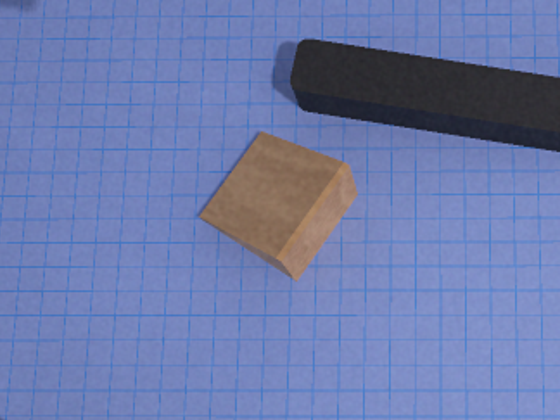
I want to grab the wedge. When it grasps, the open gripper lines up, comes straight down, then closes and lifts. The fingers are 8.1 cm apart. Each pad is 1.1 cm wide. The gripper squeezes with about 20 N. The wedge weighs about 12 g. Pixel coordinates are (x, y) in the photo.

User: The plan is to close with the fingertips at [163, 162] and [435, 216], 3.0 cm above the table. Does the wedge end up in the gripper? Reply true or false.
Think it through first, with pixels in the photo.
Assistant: Way in: clear.
Between the pads: nothing. They close 0.4 cm short of it.
Answer: false
